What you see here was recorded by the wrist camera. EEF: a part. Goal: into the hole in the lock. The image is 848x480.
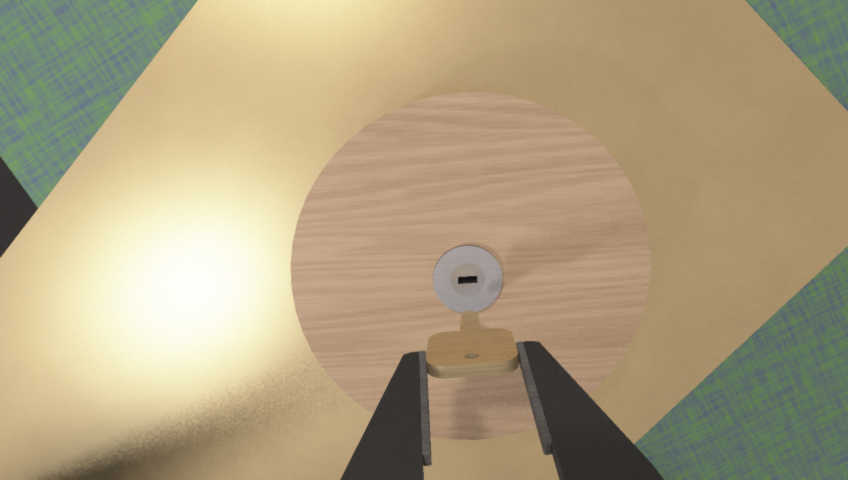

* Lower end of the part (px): (467, 314)
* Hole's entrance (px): (467, 279)
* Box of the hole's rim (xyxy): [457, 275, 477, 284]
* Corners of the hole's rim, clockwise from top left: (457, 276), (477, 275), (477, 282), (458, 284)
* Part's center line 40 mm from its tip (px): (472, 360)
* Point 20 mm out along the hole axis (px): (472, 296)
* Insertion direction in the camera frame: [-0.01, -0.20, 0.98]
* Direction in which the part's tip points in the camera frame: [0.05, -0.18, 0.98]
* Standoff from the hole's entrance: 14 mm
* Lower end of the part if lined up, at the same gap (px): (470, 291)
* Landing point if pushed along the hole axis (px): (465, 301)
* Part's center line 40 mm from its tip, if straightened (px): (479, 363)

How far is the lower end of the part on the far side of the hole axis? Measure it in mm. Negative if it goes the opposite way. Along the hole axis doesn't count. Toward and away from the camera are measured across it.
8

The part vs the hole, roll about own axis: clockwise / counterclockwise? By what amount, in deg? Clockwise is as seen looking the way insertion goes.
Counterclockwise, 2.1°

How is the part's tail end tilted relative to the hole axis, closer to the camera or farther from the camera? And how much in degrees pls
Closer, 2.0°

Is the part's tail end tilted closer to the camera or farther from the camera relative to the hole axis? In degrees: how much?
Closer, 2.0°

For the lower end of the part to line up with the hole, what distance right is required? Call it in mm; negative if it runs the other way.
3

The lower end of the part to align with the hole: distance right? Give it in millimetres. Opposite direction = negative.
3
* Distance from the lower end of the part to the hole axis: 9 mm
